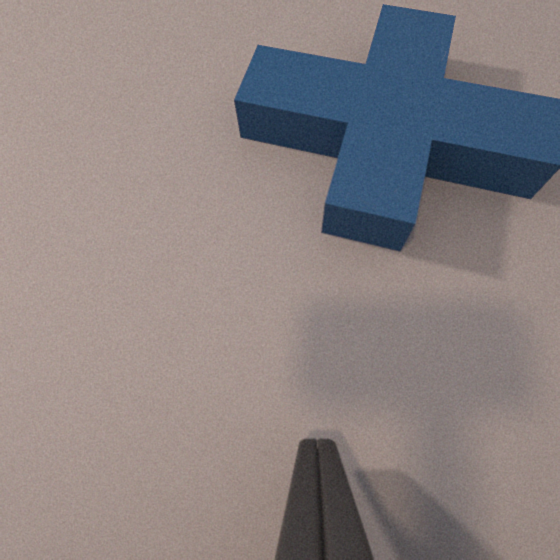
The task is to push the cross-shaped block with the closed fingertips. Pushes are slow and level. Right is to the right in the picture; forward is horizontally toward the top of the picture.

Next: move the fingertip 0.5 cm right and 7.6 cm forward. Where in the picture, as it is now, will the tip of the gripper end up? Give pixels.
[325, 172]

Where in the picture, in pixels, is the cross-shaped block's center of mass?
[391, 120]

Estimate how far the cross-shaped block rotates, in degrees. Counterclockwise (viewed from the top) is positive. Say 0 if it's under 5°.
-10
